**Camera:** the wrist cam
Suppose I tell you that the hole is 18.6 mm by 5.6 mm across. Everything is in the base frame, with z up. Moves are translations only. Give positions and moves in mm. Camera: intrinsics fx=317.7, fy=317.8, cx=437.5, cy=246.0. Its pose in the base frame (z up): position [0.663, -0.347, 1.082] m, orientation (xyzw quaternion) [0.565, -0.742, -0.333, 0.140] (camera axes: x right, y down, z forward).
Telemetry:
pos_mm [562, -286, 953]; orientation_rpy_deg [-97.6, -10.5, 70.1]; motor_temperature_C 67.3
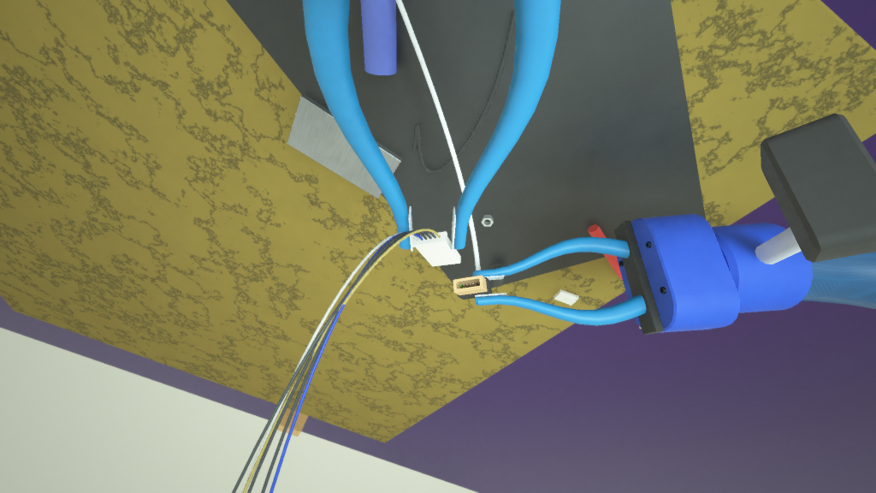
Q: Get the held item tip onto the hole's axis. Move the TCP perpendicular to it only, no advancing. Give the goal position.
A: [562, -282, 953]
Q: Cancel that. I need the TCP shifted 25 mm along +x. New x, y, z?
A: [587, -286, 953]
